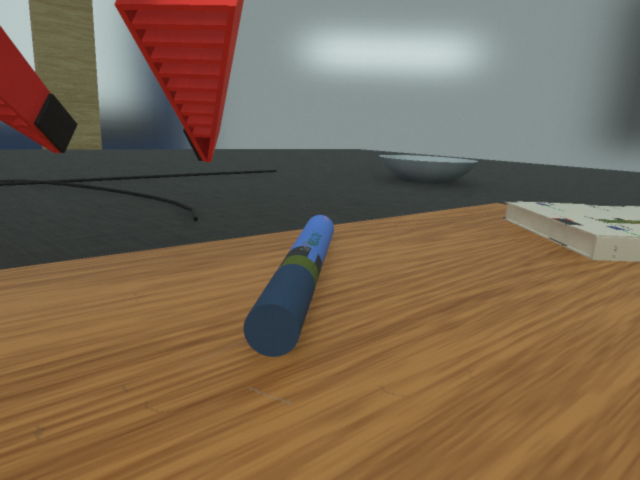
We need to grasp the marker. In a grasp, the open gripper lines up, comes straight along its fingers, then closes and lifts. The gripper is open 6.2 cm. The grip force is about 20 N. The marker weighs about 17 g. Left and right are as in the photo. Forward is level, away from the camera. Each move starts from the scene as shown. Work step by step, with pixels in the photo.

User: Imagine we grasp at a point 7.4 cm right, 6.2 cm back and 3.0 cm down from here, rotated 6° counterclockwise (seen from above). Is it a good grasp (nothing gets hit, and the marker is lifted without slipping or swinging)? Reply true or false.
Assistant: Open fingertips: (200, 246) and (387, 255)
Their height above the table: 2.5 cm
Way in: clear.
Between the pads: nothing. They close 0.3 cm to the side of it.
Answer: false

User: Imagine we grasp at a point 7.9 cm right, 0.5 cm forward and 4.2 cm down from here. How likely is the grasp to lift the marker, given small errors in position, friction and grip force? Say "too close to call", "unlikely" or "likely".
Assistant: Open fingertips: (247, 233) and (375, 243)
Their height above the table: 1.3 cm
Way in: clear.
The fingers overlap it by 1.5 cm from their tips.
Width at the pads: 1.5 cm
Once gripped, the pads press on it head-on.
Weight: about 17 g
Center of mass: (304, 262)
The pads can hold that.
Answer: likely

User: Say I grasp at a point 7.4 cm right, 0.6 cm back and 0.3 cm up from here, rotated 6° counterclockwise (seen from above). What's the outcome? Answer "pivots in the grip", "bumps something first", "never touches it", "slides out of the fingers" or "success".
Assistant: Open fingertips: (231, 141) and (373, 147)
Their height above the table: 5.7 cm
Way in: clear.
Between the pads: nothing. They close 4.6 cm to the side of it.
Answer: never touches it

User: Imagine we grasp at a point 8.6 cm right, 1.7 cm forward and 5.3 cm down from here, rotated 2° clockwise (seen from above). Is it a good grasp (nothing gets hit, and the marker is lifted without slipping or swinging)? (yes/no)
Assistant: Open fingertips: (264, 249) and (384, 260)
Their height above the table: 0.2 cm
Way in: a finger hits the table at (388, 270).
Answer: no
